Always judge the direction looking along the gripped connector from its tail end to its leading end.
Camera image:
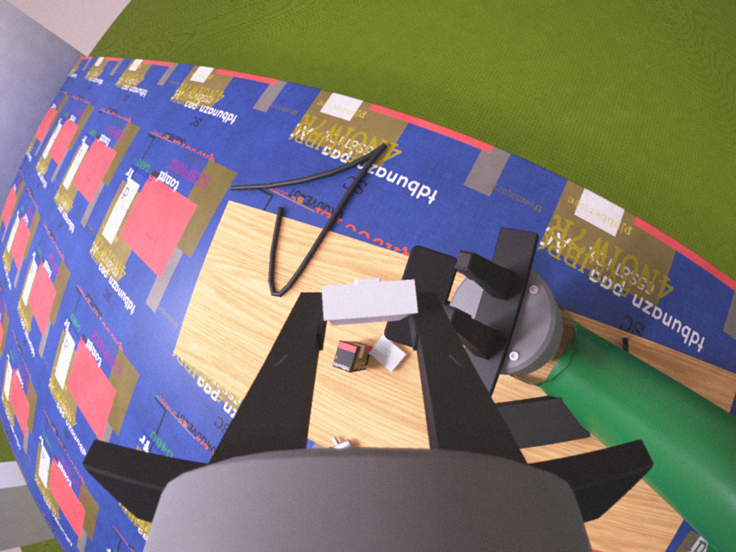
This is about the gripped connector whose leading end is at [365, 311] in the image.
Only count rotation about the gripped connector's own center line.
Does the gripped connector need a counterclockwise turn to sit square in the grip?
No
